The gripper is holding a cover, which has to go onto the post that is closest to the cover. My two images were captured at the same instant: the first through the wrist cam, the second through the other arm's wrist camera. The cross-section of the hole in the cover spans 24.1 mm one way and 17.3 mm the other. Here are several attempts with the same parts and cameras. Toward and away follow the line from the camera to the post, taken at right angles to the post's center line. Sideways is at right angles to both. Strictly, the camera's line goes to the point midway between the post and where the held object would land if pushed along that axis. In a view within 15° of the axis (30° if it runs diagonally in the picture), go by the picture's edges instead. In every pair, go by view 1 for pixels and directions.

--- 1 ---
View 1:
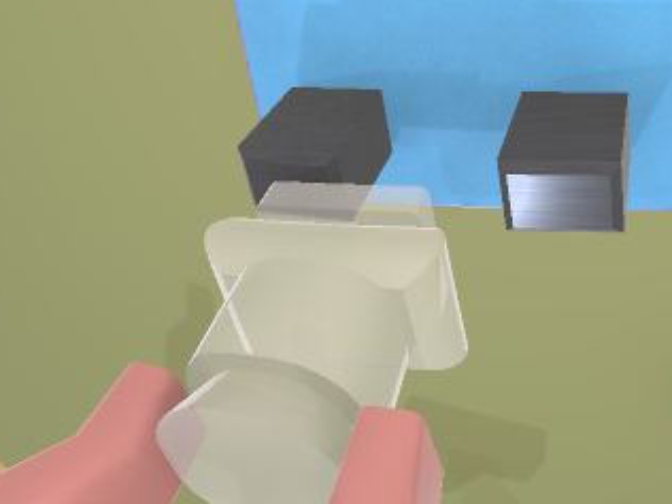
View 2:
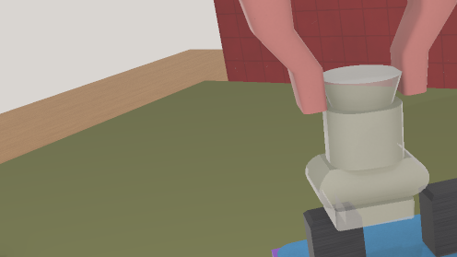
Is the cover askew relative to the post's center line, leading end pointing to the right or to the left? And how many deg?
2 degrees left

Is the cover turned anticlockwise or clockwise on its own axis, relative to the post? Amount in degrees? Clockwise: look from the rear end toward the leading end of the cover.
0 degrees
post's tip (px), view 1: (290, 189)
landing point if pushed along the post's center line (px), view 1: (361, 235)

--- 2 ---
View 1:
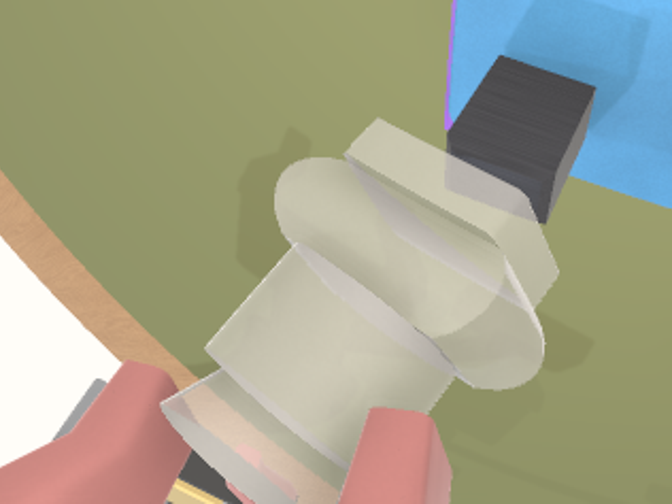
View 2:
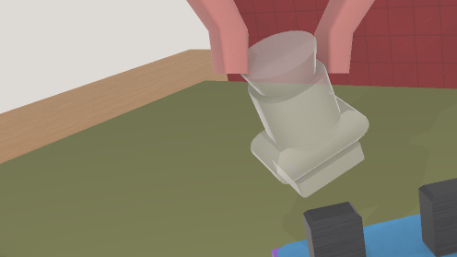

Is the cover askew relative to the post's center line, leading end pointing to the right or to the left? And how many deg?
9 degrees right

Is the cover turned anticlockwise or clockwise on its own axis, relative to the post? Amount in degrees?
15 degrees anticlockwise
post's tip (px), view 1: (493, 186)
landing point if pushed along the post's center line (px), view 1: (502, 136)
